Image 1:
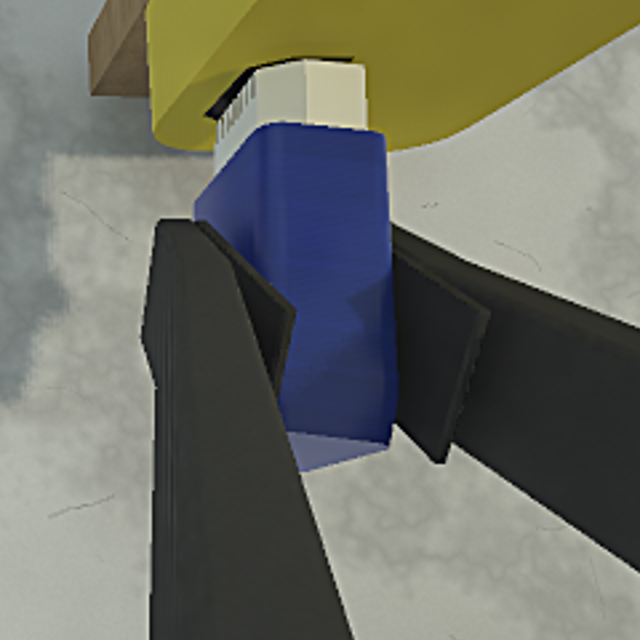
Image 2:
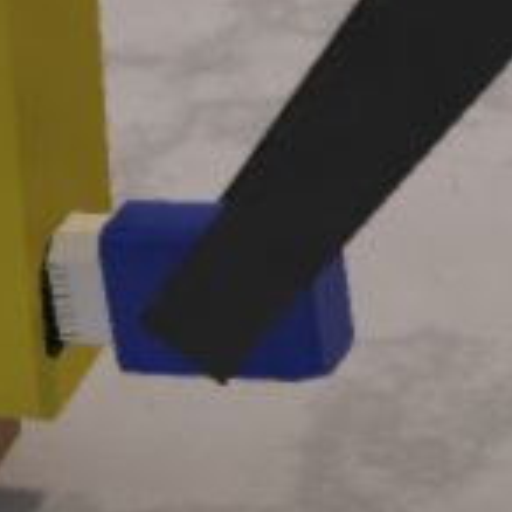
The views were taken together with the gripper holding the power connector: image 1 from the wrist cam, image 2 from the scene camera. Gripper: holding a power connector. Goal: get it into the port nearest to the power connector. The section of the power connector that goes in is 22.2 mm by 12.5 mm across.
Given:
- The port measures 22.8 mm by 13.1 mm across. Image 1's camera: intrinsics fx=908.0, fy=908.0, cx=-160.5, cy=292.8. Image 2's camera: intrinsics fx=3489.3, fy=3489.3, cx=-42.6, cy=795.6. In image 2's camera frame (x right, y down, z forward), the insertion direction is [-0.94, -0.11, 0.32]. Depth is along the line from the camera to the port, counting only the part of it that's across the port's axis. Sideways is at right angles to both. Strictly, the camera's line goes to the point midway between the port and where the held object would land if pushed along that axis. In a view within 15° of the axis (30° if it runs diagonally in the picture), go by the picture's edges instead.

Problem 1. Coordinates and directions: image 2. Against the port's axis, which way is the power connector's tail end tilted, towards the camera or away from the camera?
Towards
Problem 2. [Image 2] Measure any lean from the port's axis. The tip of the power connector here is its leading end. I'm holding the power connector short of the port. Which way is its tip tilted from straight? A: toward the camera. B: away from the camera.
B
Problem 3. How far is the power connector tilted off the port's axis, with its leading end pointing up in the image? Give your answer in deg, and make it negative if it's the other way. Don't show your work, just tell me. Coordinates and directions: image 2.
-1
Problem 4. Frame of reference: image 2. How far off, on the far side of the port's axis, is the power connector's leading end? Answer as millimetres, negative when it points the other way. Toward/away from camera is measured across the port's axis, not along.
-1.4
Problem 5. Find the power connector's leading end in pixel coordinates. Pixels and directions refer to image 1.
(279, 102)
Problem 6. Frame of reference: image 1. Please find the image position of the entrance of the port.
(268, 93)
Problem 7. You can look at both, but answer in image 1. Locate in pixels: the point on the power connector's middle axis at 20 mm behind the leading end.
(281, 230)
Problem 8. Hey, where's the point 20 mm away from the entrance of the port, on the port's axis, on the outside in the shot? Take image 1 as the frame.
(280, 223)
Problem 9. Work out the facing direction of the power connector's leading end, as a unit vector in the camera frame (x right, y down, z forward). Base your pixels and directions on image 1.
[0.14, -0.94, 0.30]
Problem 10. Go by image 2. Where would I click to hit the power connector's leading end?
(67, 284)
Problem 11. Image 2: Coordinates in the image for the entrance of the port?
(53, 299)
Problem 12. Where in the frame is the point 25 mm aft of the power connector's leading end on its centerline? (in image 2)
(195, 289)
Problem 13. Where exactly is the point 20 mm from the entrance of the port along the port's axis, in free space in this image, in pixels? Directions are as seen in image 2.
(160, 306)
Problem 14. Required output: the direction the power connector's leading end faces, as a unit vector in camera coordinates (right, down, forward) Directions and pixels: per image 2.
[-0.89, -0.10, 0.45]
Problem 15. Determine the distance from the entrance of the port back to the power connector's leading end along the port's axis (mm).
2.7
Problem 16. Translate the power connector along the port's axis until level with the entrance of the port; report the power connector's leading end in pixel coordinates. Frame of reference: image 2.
(52, 283)
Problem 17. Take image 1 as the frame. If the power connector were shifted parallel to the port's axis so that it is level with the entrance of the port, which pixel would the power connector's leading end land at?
(277, 84)
